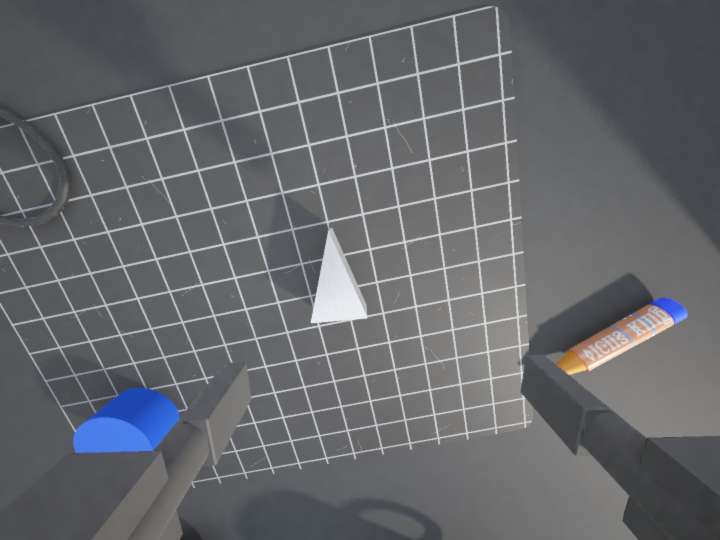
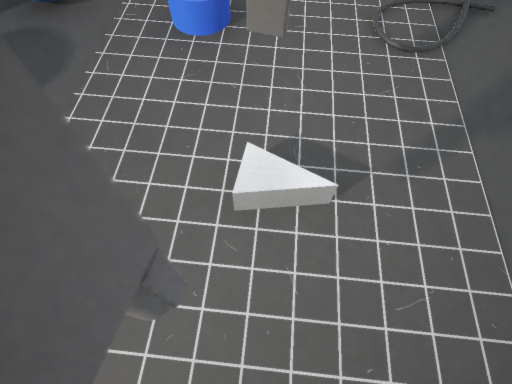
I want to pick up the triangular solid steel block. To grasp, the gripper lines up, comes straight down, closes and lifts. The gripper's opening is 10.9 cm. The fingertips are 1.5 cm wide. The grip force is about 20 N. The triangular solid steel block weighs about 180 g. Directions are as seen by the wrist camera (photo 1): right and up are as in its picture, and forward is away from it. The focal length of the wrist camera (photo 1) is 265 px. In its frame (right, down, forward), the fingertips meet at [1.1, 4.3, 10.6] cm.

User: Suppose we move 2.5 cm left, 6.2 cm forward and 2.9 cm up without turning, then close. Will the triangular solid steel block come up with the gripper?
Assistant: Yes.

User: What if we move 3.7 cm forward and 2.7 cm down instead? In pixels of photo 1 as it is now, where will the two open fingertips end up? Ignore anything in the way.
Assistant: [278, 402] and [479, 396]

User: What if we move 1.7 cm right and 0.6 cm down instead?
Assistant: [292, 397] and [564, 390]
